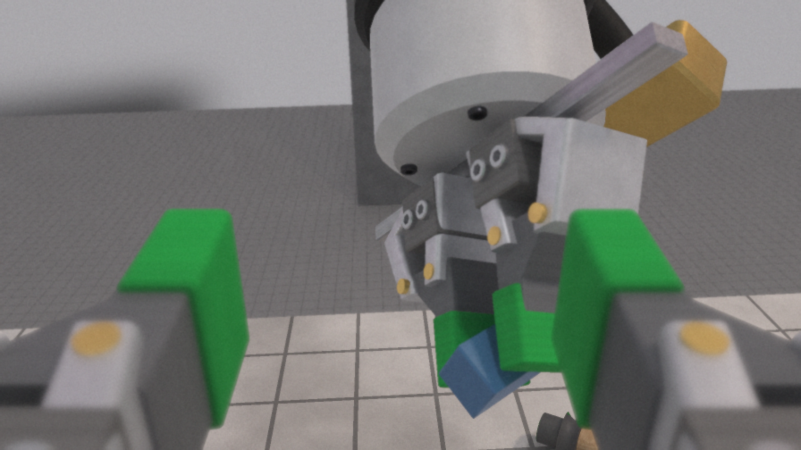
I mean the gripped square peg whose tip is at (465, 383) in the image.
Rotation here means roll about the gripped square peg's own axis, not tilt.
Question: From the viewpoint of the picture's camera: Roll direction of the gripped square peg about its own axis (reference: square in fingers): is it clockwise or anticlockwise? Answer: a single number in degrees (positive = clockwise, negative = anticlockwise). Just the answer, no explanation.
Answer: -21
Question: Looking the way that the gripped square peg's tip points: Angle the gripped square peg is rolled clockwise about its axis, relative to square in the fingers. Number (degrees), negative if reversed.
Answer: 21
